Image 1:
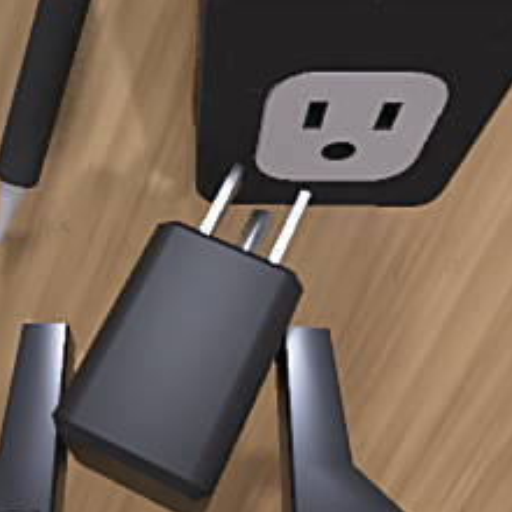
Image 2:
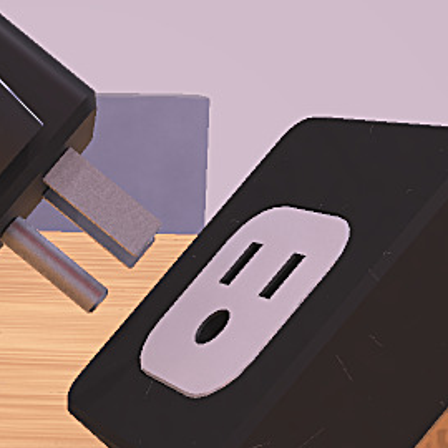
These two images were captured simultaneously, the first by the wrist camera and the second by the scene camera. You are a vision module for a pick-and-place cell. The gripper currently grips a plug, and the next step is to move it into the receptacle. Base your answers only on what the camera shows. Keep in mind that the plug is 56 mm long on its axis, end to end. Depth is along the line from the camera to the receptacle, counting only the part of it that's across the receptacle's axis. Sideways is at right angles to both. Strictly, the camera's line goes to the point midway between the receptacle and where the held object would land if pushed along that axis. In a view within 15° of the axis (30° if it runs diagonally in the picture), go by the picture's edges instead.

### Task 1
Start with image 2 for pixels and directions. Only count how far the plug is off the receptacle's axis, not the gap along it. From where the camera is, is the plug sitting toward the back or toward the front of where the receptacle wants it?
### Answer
back

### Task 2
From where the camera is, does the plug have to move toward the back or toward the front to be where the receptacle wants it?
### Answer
front

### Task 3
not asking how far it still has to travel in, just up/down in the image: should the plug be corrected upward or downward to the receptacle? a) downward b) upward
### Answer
b

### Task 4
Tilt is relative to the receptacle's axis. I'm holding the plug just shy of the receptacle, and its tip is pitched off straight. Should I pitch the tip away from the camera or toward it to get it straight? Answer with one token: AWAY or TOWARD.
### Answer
AWAY

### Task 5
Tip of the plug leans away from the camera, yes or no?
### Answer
No

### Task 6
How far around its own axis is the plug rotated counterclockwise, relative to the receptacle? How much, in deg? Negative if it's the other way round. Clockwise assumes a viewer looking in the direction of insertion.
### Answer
0.0
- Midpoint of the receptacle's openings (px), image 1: (345, 133)
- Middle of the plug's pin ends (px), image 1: (267, 199)
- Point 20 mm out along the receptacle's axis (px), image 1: (354, 230)
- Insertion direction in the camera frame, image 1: [0.02, -0.91, 0.42]
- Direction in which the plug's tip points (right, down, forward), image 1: [0.44, -0.82, 0.36]
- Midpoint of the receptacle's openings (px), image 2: (238, 296)
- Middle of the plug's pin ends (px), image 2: (125, 273)
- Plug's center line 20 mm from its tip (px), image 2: (23, 190)
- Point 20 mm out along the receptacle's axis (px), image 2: (147, 204)
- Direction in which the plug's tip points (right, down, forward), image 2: [0.77, 0.64, -0.05]
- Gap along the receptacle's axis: 10.1 mm
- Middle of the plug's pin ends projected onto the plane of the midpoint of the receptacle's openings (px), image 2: (168, 316)
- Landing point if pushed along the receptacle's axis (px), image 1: (265, 153)

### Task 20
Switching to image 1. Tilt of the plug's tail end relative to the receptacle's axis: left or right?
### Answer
Left
